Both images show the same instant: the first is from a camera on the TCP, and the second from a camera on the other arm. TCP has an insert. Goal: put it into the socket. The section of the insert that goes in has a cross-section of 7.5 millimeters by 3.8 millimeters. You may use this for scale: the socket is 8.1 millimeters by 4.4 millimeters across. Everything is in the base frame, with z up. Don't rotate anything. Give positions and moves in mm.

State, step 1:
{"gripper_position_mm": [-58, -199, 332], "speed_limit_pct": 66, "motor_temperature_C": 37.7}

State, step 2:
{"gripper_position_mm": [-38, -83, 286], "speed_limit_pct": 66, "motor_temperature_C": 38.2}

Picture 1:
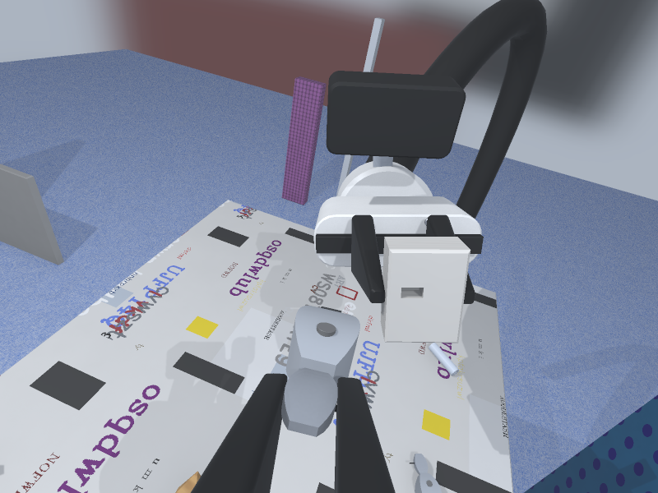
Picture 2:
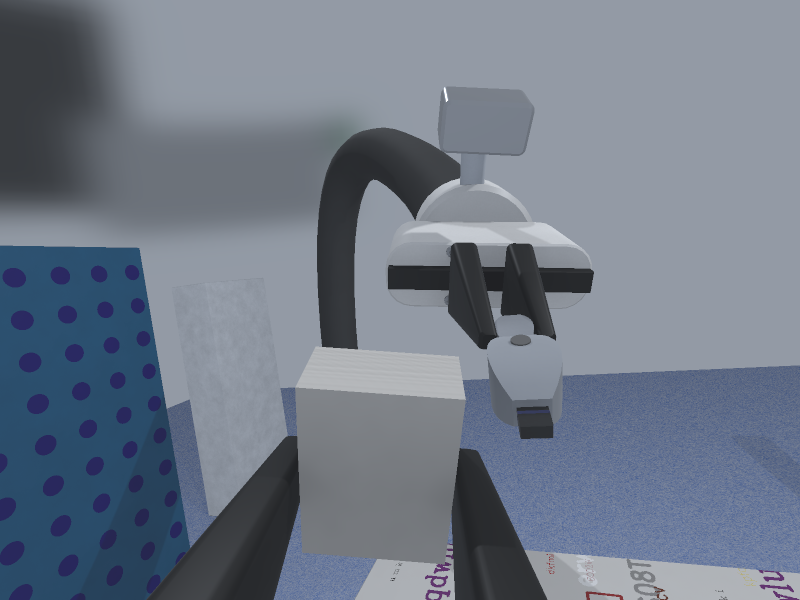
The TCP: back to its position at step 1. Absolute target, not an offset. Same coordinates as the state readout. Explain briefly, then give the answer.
Now at [-38, -83, 286]
Move by [-20, -116, 46]
x: -38 - 20 = -58
y: -83 - 116 = -199
z: 286 + 46 = 332
So: [-58, -199, 332]
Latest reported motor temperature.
38.2 C
